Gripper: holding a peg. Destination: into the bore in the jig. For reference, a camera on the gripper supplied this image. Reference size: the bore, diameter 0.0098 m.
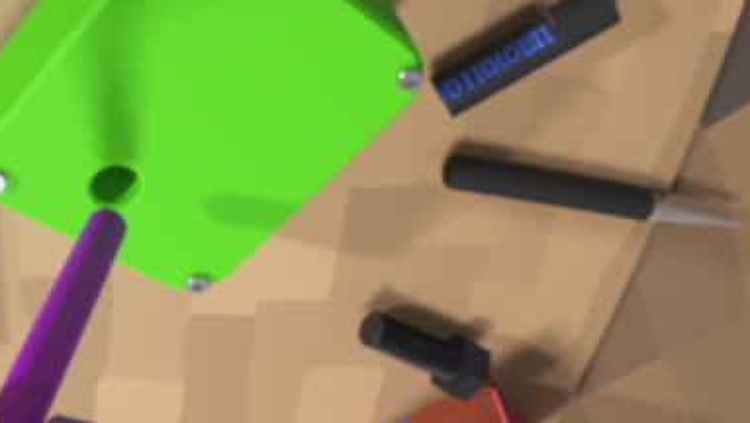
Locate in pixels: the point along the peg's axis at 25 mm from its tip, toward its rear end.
(73, 297)
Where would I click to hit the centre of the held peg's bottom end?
(106, 226)
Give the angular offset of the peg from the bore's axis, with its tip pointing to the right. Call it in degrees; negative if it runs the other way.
15
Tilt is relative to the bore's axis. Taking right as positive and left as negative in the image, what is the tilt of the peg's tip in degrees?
15°
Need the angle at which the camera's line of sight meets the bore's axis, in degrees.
39
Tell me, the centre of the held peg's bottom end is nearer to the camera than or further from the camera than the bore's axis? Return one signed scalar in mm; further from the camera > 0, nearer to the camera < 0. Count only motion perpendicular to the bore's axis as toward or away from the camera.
-1.8
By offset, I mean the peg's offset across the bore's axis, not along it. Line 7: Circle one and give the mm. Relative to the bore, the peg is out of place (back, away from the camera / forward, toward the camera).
Forward, toward the camera, 1.8 mm
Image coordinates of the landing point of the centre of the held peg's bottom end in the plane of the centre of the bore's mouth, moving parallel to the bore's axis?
(102, 182)
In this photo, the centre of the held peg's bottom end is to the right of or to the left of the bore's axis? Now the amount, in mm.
2.6 mm left
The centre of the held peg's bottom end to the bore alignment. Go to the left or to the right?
right
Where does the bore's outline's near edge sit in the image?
(114, 168)
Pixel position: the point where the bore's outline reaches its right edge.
(141, 185)
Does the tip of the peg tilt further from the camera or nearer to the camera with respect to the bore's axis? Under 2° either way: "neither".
further
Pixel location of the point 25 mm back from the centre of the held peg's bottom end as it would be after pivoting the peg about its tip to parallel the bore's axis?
(117, 325)
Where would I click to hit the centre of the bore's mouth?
(116, 187)
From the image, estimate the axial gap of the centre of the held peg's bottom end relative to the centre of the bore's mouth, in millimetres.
13.1
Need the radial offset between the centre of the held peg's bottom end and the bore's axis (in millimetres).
3.2
